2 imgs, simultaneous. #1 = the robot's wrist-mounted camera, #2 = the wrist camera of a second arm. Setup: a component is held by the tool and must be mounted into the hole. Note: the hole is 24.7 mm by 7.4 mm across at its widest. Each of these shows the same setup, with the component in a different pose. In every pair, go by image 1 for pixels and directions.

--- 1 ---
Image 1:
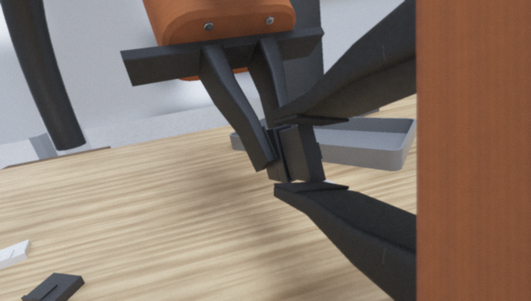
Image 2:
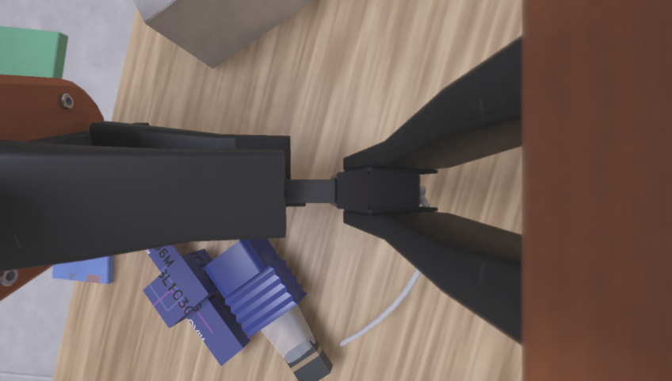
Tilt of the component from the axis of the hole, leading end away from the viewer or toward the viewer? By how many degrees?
0°
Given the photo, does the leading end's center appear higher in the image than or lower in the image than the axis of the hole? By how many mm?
0 mm
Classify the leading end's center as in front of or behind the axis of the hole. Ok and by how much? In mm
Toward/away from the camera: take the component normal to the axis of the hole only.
0 mm

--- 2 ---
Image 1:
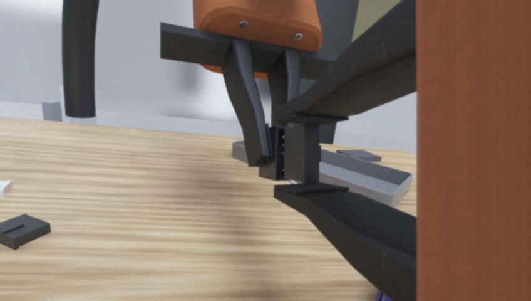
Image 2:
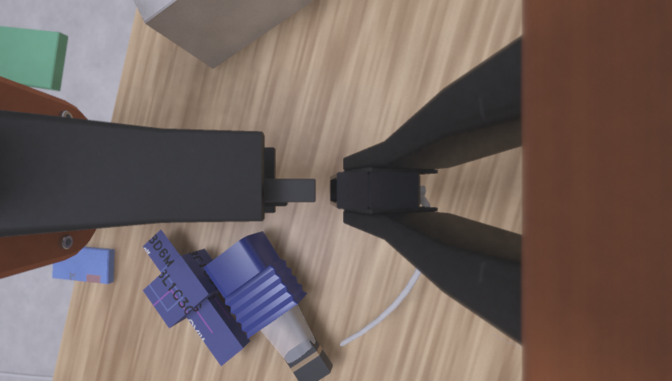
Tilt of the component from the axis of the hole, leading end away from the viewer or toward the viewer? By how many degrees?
0°
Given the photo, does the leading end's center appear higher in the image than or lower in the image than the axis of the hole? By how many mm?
0 mm
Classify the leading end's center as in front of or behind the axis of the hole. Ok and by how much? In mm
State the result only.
0 mm

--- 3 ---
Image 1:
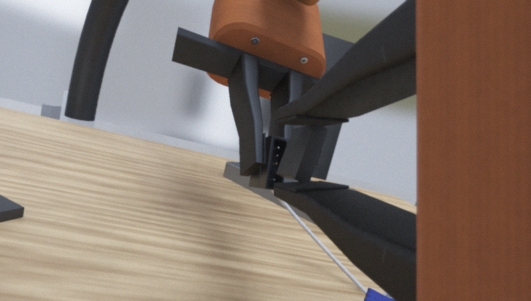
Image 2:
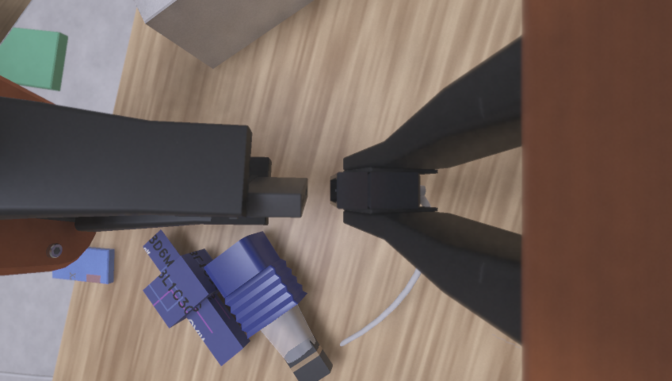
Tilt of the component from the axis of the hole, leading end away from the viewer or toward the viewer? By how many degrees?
Away, 2°
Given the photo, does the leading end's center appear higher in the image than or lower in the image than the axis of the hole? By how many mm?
Higher, 4 mm
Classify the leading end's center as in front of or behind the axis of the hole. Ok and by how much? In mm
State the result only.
Behind, 3 mm

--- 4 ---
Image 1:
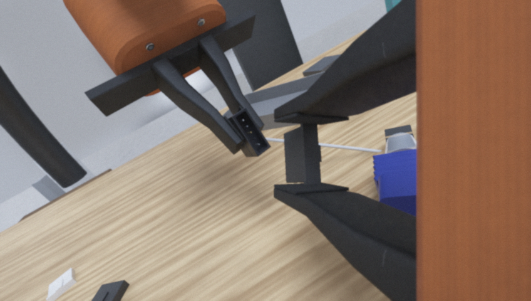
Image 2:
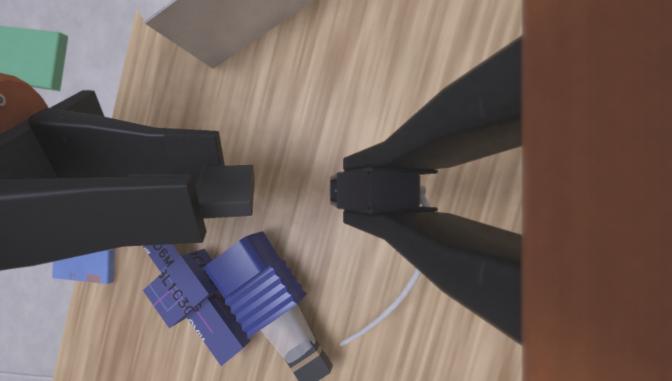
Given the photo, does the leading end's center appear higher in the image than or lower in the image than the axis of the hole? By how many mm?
Lower, 16 mm
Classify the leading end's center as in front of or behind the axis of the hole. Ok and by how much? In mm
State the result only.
Behind, 8 mm

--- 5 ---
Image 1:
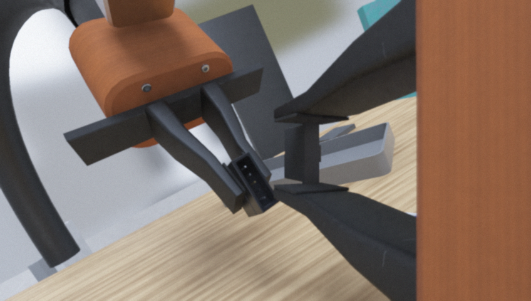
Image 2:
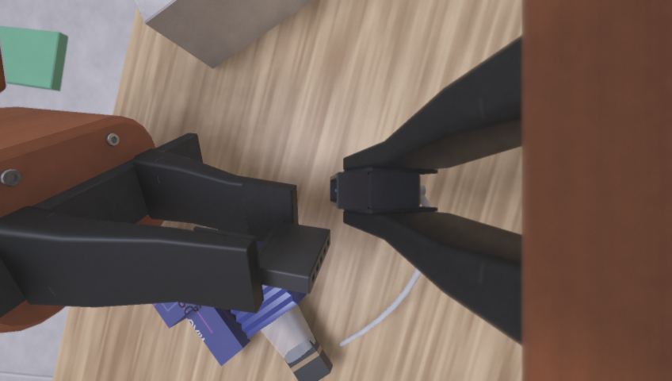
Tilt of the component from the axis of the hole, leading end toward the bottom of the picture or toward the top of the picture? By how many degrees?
Up, 18°
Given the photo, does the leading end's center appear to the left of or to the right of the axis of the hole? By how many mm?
Right, 16 mm
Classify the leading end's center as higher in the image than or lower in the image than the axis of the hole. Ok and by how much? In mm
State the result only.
Higher, 14 mm
